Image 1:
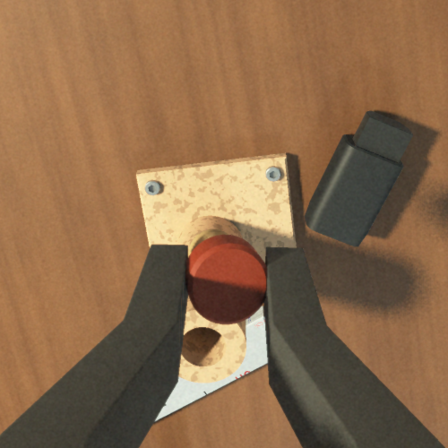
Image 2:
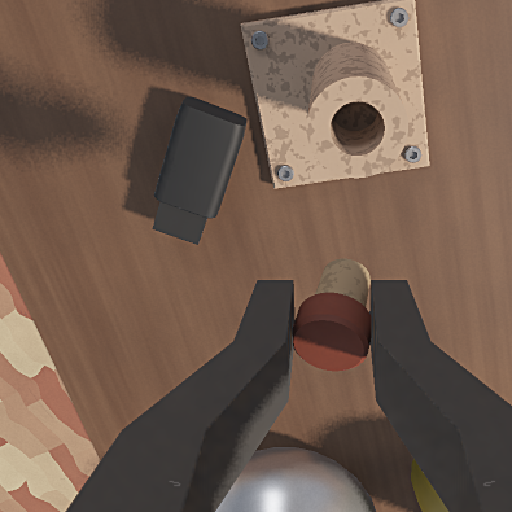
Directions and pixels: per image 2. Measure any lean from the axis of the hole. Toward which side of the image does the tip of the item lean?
Right
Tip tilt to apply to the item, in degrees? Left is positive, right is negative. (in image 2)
+11.4°
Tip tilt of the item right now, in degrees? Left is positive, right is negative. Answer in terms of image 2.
-11.4°
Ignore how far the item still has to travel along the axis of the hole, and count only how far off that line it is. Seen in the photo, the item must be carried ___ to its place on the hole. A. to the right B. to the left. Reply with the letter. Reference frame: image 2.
A
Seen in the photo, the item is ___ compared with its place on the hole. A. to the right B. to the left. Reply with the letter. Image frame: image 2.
B
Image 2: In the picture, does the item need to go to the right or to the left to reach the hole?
It needs to go to the right.
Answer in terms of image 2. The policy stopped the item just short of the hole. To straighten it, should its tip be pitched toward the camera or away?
Its tip should be pitched away from the camera.
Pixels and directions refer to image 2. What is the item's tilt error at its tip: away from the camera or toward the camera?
The tip is off by 12.4° toward the camera.
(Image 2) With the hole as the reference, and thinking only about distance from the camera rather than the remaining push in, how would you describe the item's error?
Further from the camera than the target
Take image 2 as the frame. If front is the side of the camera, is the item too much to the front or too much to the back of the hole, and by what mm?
Too much to the back, 37 mm.
